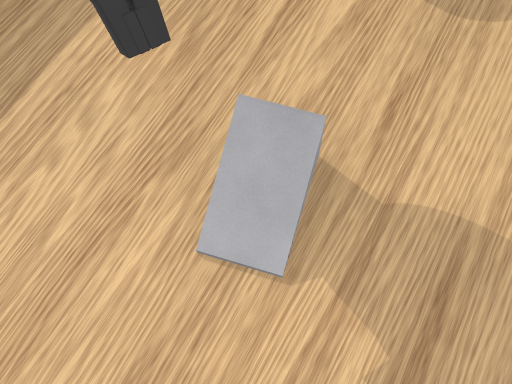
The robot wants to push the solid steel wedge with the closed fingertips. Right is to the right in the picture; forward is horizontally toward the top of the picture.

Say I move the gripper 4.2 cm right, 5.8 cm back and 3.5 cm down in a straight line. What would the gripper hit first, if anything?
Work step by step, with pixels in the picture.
Path of the gripper's tip: (144, 46) to (235, 190)
Height above the table: 5.2 cm to 1.7 cm
After 5.6 cm, a finger hits the solid steel wedge at (227, 138).
Answer: The solid steel wedge
